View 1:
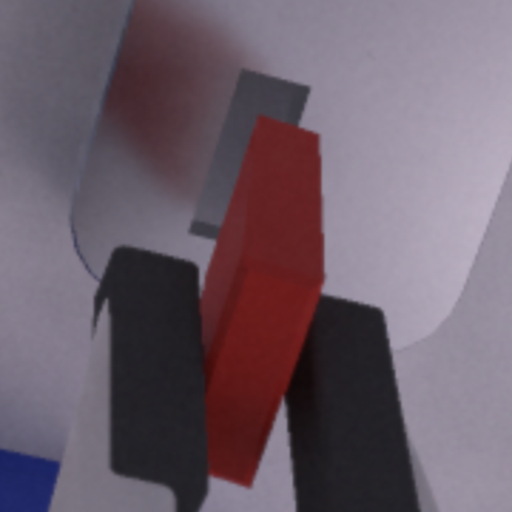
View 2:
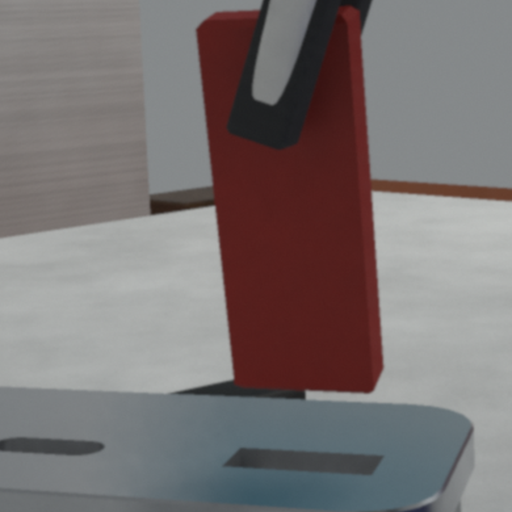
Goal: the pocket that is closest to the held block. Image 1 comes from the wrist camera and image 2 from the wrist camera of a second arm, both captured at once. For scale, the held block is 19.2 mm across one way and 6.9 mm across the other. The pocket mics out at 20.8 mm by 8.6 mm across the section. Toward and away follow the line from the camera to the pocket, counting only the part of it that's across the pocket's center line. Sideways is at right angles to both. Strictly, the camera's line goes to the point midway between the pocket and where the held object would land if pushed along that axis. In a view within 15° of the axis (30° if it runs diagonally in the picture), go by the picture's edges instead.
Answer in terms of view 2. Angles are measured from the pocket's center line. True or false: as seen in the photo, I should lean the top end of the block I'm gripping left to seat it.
False
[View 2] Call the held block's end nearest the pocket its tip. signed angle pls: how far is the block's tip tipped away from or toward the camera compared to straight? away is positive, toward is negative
+12°
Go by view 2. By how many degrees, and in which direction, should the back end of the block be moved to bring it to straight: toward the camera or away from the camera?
12°, away from the camera
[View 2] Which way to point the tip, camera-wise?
Toward the camera.
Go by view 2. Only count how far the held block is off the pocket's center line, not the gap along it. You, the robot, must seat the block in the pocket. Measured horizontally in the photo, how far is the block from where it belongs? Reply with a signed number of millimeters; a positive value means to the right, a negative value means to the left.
+1.2 mm
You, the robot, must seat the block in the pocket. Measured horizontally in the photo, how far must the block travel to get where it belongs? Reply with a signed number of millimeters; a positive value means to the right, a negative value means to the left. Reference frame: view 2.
-1.2 mm
